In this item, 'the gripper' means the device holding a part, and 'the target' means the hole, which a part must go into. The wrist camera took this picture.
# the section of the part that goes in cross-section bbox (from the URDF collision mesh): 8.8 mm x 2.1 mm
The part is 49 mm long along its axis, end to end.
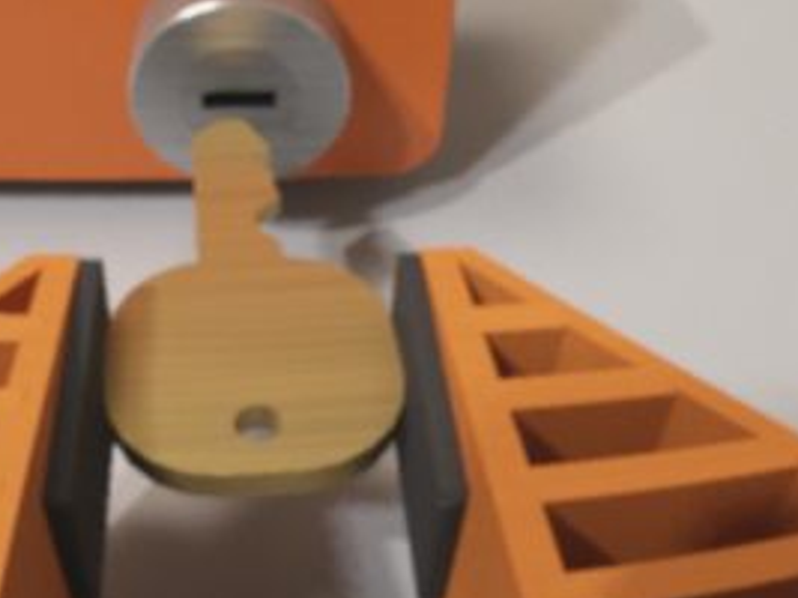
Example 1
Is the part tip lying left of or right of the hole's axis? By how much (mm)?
1.0 mm left
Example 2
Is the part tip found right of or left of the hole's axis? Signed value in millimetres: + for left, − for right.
1.0
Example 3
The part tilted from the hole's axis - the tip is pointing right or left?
Left
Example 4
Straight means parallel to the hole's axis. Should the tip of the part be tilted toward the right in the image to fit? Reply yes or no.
yes
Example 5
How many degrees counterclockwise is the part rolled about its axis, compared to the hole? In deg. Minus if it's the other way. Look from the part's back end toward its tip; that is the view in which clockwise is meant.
0
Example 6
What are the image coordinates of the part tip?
(231, 127)
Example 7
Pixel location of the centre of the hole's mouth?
(239, 99)
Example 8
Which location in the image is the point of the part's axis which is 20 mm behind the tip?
(241, 244)
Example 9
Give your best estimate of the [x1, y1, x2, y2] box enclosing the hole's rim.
[201, 90, 276, 108]
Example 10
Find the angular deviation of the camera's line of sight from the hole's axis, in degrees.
33
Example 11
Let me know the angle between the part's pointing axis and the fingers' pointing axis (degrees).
3
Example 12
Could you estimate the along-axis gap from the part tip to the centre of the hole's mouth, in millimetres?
7.2
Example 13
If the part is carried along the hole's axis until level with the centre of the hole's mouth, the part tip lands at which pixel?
(231, 93)
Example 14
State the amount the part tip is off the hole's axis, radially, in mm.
1.3
